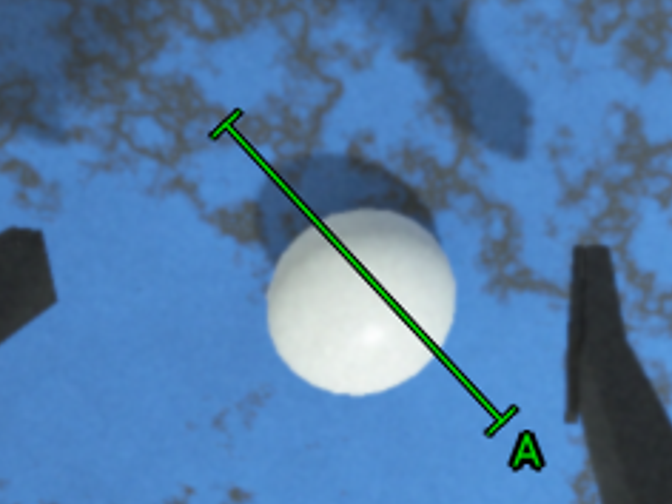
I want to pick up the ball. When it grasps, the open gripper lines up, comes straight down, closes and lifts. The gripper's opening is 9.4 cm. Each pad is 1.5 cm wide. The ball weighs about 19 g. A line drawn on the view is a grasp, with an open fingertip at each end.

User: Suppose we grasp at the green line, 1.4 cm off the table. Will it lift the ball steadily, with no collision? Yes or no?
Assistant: Yes
